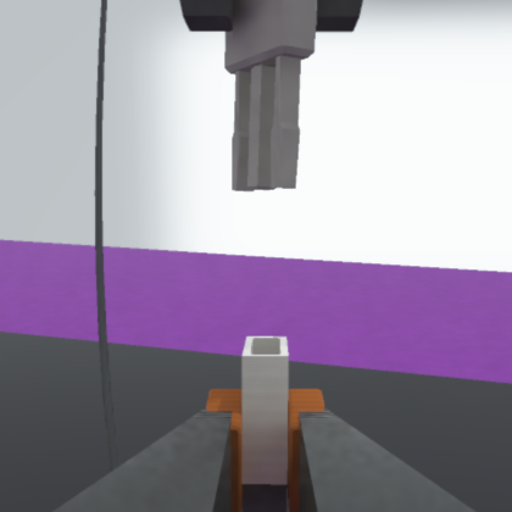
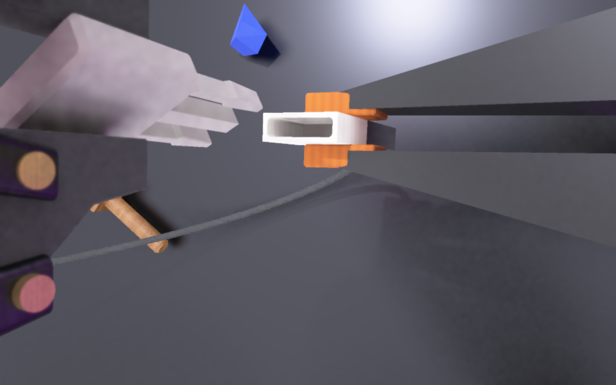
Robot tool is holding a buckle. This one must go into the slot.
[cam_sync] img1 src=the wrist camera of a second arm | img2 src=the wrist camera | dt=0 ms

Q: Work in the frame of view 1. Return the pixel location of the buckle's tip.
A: [262, 189]
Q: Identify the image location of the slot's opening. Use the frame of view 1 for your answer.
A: [266, 345]
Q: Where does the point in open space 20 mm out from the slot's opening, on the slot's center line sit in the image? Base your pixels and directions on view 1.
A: [266, 240]
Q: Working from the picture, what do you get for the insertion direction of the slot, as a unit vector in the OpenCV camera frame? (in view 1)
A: [-0.01, 0.99, 0.15]
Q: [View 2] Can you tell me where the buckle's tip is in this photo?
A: [230, 120]
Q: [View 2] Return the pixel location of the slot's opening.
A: [298, 127]
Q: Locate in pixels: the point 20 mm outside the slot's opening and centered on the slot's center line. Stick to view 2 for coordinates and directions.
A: [259, 120]
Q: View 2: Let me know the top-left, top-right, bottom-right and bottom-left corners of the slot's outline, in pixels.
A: [267, 117], [333, 116], [332, 137], [266, 136]
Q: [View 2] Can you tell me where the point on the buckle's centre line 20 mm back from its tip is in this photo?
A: [164, 106]
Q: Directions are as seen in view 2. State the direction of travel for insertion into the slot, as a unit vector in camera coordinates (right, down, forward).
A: [0.45, -0.04, 0.89]
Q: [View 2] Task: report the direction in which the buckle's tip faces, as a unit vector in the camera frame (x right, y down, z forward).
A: [0.47, -0.01, 0.88]
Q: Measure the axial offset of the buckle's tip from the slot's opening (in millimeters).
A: 29.4
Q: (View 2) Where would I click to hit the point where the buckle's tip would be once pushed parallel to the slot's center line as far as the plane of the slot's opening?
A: [293, 130]
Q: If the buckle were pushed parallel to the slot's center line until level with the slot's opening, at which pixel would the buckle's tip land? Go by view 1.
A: [261, 344]
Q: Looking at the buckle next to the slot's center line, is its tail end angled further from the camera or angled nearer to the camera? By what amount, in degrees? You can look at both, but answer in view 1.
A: 1° further
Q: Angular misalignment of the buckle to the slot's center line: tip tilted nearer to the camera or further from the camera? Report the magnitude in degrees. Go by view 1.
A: 1° nearer
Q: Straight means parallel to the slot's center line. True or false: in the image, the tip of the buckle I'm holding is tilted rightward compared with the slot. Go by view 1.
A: False
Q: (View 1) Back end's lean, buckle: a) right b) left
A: a
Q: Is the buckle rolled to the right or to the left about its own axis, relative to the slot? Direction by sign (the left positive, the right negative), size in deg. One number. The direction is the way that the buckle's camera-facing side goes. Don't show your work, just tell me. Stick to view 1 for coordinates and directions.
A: -30
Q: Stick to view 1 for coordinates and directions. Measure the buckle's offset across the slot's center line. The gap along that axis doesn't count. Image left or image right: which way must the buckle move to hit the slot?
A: Image right
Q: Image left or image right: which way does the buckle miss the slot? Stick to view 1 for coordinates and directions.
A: Image left
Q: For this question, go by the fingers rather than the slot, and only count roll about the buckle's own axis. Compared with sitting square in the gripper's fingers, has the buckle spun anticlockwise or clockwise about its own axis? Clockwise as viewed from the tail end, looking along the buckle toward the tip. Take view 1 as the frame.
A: anticlockwise
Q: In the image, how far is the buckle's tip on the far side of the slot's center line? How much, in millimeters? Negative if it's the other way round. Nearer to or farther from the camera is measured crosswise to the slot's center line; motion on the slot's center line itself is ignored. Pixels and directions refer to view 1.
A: 1.8
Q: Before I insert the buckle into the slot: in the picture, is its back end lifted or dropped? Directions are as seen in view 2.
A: Lifted
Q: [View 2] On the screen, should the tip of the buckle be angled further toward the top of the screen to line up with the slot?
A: Yes
